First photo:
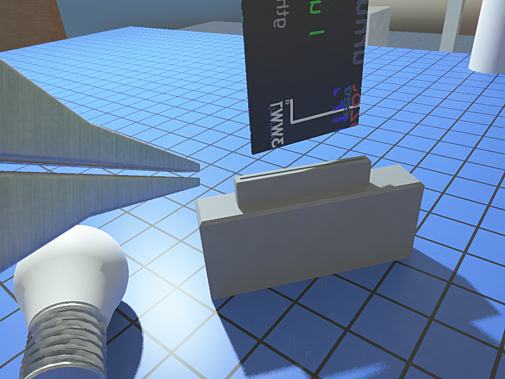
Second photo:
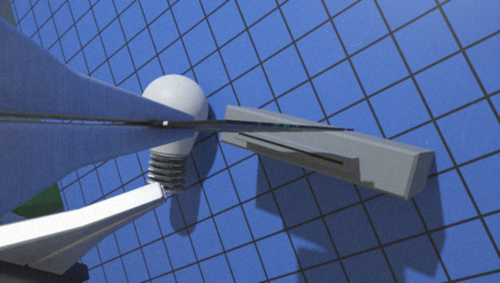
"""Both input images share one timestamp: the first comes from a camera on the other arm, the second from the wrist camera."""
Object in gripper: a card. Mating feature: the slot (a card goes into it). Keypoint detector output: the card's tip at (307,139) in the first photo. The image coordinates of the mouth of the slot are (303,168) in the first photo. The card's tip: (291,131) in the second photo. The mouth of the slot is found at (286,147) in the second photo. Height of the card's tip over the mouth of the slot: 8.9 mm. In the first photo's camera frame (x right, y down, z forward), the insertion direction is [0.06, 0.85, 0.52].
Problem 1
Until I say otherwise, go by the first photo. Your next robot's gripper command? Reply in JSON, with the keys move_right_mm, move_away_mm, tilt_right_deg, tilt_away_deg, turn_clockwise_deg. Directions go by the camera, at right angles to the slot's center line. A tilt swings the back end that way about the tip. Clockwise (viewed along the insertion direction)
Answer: {"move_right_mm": -1.7, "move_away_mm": -9.8, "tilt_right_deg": 0, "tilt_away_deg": 0, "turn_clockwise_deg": 14}
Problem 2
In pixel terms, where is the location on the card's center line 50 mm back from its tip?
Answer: (309,12)
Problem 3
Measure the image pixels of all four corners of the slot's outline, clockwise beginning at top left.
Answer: (242,177), (360,157), (362,159), (242,179)
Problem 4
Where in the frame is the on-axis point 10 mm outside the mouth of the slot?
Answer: (303,146)
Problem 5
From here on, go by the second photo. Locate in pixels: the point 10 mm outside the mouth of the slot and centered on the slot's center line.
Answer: (276,147)
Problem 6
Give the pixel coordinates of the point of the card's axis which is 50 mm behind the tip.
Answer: (222,128)
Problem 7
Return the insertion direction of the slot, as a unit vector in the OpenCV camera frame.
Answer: [0.53, 0.00, 0.85]
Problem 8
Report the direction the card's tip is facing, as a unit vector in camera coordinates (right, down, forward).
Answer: [0.53, 0.00, 0.85]
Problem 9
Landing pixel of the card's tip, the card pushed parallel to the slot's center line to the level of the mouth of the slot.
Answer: (300,131)
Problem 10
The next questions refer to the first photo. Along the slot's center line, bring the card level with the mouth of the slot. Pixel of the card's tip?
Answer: (307,157)
